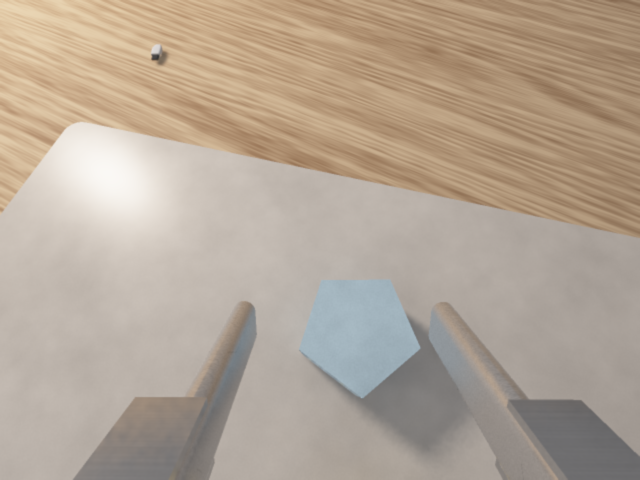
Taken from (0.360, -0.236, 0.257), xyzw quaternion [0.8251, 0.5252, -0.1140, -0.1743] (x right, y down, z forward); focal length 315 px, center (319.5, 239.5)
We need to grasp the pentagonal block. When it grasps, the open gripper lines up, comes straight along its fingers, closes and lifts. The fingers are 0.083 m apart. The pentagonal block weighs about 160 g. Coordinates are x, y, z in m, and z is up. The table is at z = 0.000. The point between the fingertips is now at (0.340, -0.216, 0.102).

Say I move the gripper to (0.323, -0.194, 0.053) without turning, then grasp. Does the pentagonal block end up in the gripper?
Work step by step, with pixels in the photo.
Open fingertips: (293, 295) and (419, 295)
Their height above the table: 0.053 m
Way in: clear.
Between the pads: nothing. They close 0.002 m short of it.
Answer: No

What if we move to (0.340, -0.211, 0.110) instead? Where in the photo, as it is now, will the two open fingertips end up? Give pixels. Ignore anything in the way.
(262, 313) and (442, 314)

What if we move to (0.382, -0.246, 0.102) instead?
(224, 442) and (422, 443)

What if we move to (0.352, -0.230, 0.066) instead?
(252, 360) and (399, 361)

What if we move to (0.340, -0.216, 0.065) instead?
(268, 331) and (409, 332)

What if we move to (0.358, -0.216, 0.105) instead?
(269, 356) and (452, 357)

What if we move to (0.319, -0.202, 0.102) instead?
(268, 270) and (429, 271)

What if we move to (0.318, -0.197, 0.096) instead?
(277, 270) and (431, 270)
